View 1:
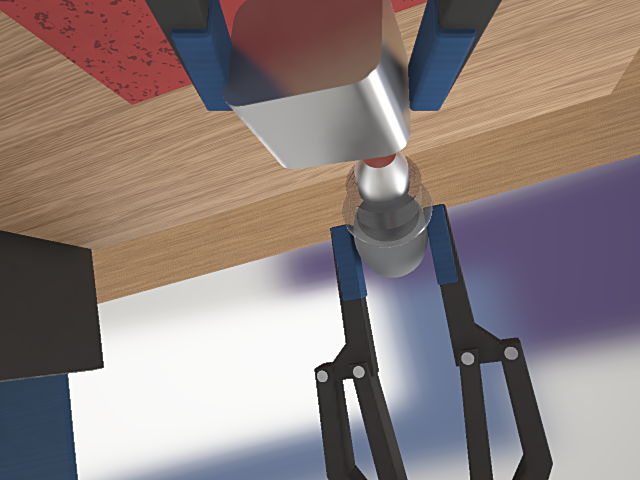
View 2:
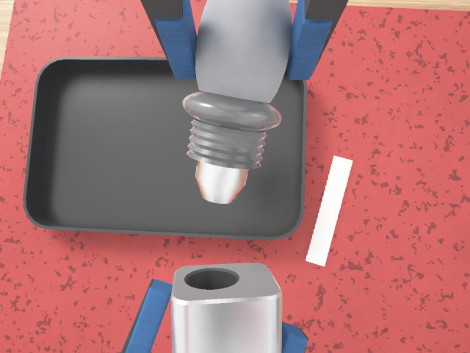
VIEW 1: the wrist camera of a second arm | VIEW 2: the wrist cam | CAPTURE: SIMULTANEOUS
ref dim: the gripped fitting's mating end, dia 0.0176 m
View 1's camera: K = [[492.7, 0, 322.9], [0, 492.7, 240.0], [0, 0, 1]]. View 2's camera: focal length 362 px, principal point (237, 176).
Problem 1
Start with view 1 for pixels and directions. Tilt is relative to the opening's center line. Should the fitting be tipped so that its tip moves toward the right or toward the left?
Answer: Its tip should move toward the left.
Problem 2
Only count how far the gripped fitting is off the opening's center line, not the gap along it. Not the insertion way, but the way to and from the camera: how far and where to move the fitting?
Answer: 2.3 mm closer to the camera
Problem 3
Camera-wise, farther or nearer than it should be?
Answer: Farther
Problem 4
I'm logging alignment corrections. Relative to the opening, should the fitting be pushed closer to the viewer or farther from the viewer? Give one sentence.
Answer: It should be pushed closer to the viewer.
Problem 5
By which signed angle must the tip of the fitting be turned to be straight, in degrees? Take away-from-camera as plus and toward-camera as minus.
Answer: -4°
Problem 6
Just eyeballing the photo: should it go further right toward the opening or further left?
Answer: It should go further right.
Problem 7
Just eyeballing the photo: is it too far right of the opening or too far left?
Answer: It's too far left.
